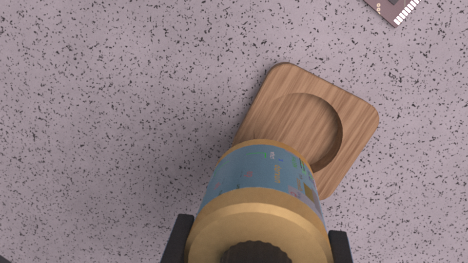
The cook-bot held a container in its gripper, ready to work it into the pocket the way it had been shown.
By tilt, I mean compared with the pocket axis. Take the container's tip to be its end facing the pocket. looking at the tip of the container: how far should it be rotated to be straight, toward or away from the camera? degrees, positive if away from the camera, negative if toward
+3°
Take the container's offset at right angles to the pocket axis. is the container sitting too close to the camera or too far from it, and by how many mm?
too far from the camera, 8.9 mm
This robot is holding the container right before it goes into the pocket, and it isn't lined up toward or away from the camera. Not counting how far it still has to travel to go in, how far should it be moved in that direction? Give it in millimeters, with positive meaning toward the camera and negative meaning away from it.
+8.9 mm
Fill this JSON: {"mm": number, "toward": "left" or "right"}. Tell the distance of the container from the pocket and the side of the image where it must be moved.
{"mm": 23.0, "toward": "right"}
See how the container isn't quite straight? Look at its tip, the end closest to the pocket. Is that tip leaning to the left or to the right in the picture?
Right
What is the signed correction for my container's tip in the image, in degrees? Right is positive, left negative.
-3°
